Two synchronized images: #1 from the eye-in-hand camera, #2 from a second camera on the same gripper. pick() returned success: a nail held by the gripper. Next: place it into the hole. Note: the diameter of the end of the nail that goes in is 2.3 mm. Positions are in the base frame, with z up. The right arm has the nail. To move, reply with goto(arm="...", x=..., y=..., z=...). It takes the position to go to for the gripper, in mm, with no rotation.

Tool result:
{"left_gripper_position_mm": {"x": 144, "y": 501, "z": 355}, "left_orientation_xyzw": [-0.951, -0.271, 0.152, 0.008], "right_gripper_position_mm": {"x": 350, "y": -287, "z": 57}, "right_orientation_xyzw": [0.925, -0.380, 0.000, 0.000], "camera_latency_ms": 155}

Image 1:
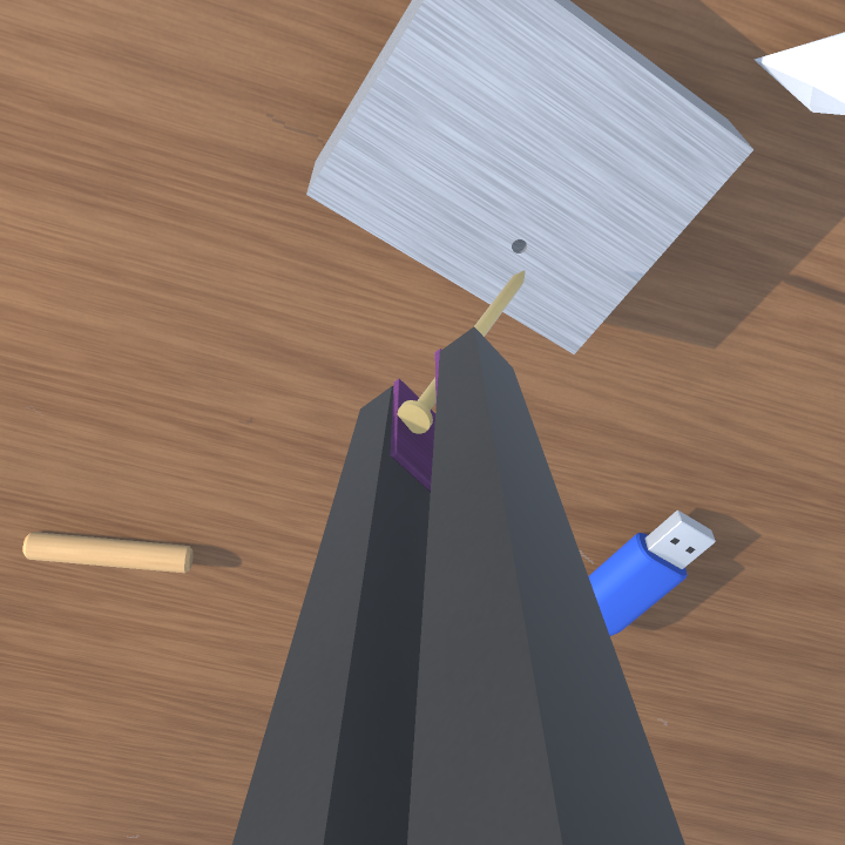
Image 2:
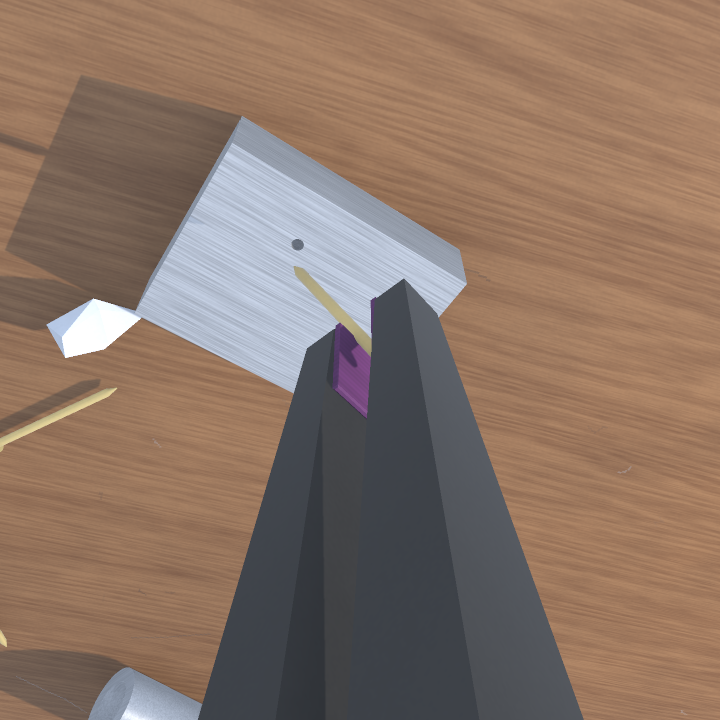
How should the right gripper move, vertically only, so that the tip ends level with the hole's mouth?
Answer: goto(arm="right", x=350, y=-287, z=47)
